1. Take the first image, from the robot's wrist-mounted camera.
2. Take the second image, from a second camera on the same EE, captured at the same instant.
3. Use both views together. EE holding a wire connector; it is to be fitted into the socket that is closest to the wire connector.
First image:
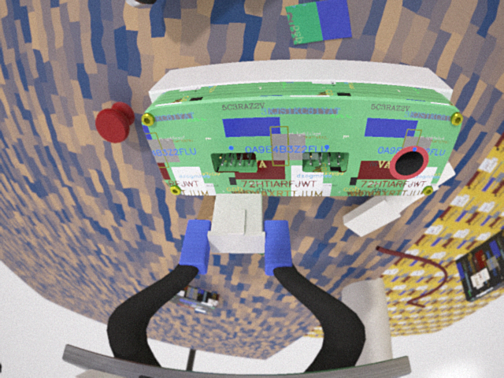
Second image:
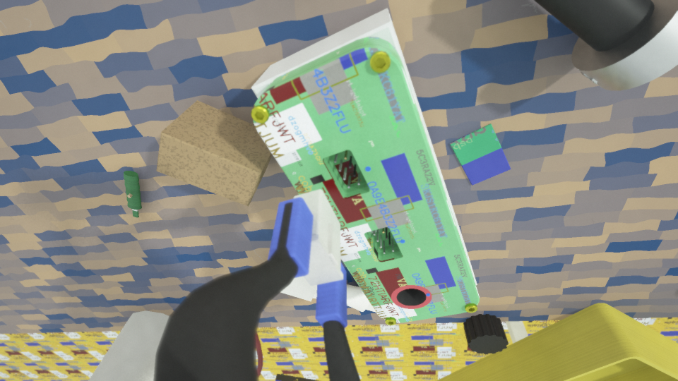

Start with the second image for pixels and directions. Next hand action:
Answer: Swing the wire connector's back end 5° to the left and 3° toward the viewer, pivoting on its leading end. Roll it 5° anticlockwise, as seen from its back end. Shift the wire connector 8.4 mm to the right and 8.6 mm toward the viewer. Then guide it straight in.
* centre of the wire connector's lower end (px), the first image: (239, 202)
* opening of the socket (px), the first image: (234, 162)
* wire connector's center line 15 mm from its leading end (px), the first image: (237, 228)
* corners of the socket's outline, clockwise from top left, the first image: (209, 153), (255, 152), (257, 172), (214, 172)
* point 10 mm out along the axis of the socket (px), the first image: (230, 178)
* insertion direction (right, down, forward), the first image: [0.10, -0.70, 0.71]
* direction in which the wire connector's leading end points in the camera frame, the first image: [0.00, -0.66, 0.75]
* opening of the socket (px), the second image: (346, 175)
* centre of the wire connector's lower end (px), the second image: (317, 211)
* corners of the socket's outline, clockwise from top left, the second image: (321, 159), (350, 148), (371, 191), (344, 199)
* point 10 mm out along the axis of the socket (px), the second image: (345, 191)
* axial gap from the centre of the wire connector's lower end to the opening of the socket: 13.0 mm
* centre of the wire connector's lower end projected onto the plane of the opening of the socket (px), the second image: (322, 189)
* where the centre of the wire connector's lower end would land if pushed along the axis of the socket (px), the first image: (243, 181)
